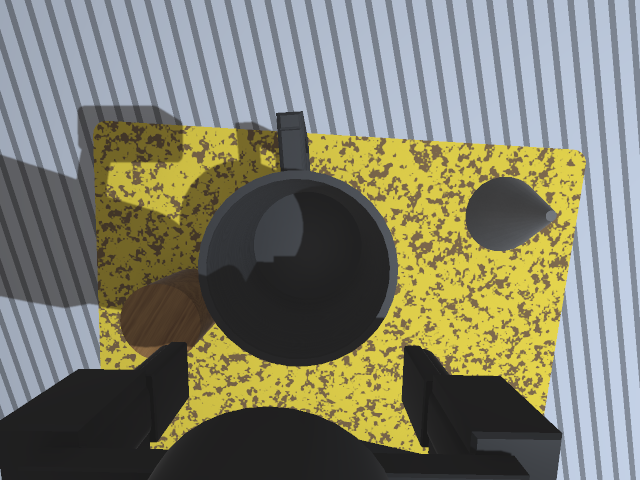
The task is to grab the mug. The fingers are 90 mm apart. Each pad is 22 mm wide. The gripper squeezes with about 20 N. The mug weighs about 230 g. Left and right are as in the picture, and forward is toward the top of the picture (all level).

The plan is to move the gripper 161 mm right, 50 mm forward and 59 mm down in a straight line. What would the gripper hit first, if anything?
The mug
